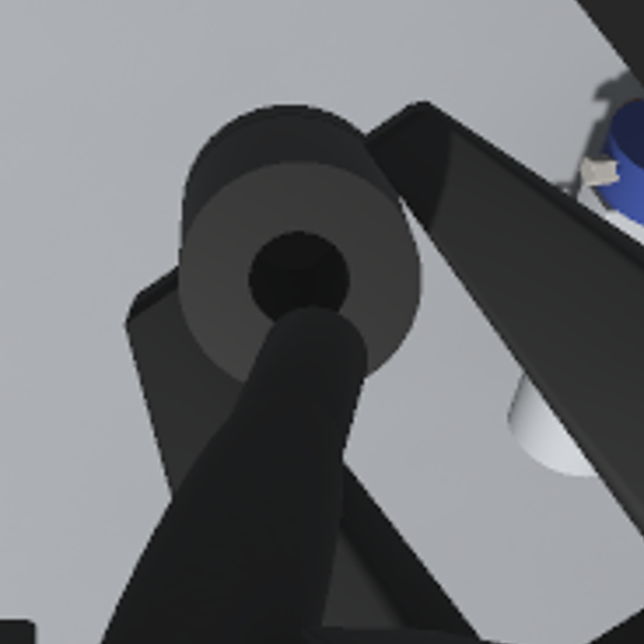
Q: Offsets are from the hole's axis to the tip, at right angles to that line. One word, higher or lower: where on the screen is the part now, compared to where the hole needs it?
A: higher
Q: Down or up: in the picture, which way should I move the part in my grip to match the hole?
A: down
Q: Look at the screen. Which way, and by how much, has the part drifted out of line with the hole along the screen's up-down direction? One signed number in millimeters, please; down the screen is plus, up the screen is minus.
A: -2 mm
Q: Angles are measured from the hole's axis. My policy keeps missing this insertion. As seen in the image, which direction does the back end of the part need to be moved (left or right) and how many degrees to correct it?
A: Right, 8 degrees
